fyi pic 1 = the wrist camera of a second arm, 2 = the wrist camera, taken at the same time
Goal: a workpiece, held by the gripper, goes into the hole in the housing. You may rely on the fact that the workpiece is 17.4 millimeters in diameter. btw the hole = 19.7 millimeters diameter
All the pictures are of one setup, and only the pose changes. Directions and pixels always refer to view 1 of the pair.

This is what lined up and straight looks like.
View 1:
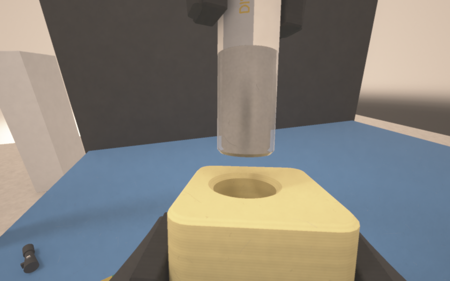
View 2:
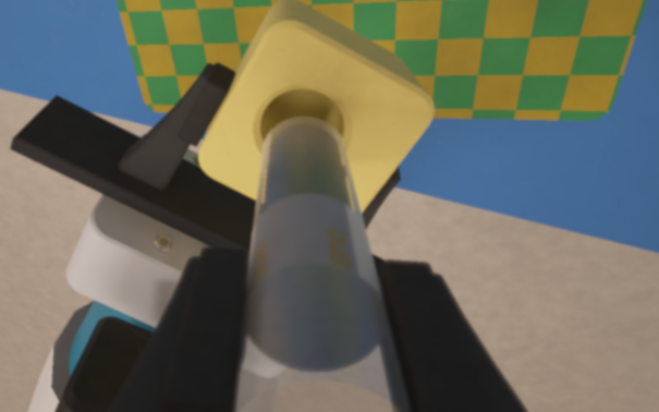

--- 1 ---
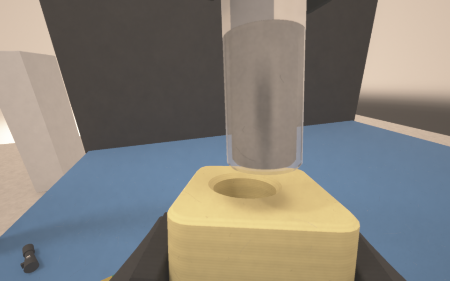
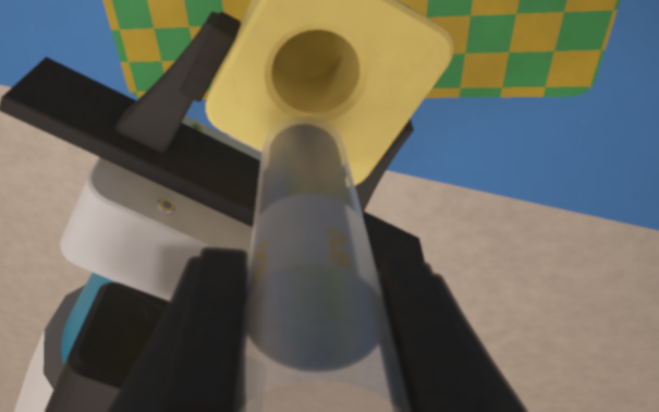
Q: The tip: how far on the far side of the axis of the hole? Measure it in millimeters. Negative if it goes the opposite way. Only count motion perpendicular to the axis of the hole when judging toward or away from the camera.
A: -13.3
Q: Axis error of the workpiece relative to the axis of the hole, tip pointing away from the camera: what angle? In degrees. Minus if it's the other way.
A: +1
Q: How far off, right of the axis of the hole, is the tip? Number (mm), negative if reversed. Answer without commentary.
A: +4.9
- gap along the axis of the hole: 9.6 mm

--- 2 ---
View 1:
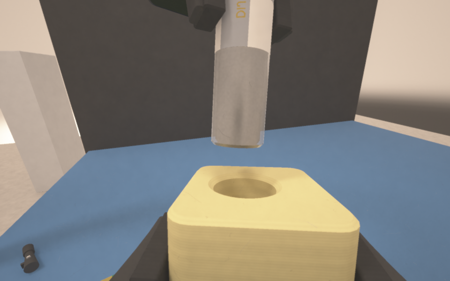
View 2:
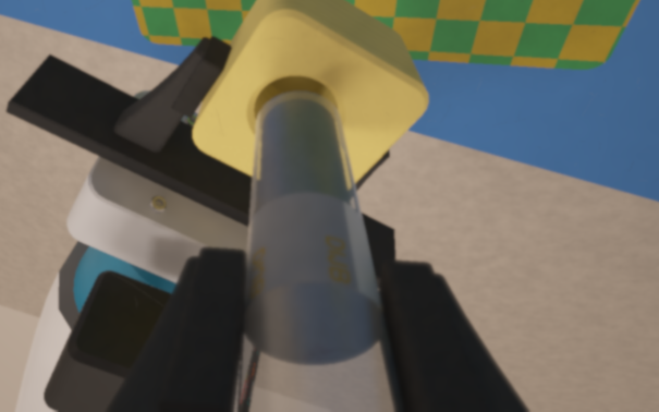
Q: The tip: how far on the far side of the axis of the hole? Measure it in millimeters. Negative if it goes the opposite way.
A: +5.1
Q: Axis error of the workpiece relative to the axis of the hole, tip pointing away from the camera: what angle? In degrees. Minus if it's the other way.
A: -1
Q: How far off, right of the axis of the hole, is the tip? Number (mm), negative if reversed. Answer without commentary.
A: -2.7
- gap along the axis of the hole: 11.5 mm
